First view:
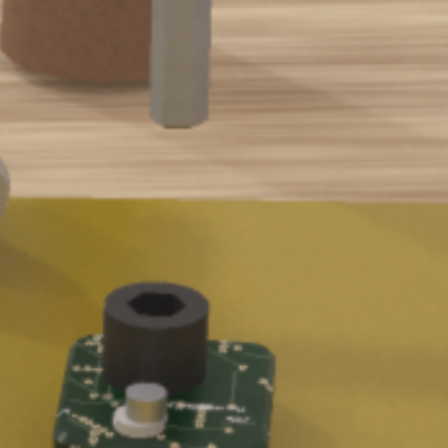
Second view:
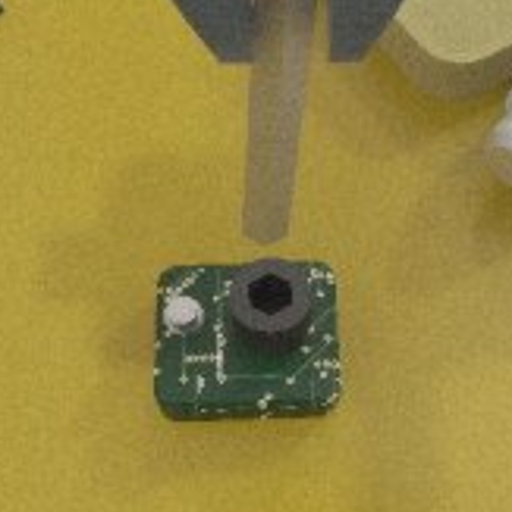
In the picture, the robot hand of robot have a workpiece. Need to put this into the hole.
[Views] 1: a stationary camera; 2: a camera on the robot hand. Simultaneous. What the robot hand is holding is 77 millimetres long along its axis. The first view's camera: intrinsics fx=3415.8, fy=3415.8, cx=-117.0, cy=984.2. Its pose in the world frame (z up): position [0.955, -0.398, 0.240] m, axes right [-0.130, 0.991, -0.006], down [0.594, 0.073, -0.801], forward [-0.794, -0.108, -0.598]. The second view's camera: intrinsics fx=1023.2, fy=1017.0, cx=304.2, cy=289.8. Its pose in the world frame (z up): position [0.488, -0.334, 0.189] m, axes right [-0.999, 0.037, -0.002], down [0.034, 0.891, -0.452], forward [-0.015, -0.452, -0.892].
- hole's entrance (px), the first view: (156, 304)
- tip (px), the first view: (178, 121)
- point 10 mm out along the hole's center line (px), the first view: (159, 241)
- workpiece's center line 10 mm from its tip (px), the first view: (180, 51)
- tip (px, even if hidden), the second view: (264, 226)
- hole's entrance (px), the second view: (270, 293)
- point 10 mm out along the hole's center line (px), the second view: (268, 268)
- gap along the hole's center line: 28.3 mm
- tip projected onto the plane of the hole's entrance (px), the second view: (270, 303)
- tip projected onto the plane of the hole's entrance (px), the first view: (170, 305)
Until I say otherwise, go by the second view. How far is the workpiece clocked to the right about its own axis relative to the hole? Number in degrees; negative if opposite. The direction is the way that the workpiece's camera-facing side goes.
-1
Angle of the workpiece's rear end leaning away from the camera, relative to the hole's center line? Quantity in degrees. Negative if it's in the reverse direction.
+1
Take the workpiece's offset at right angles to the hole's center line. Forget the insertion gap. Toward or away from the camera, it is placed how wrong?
Too much toward the camera
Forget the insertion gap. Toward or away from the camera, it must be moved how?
Away from the camera
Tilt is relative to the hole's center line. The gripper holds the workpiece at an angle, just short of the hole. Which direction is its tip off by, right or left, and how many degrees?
Left, 5 degrees
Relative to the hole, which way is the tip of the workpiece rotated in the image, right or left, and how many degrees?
Left, 5 degrees
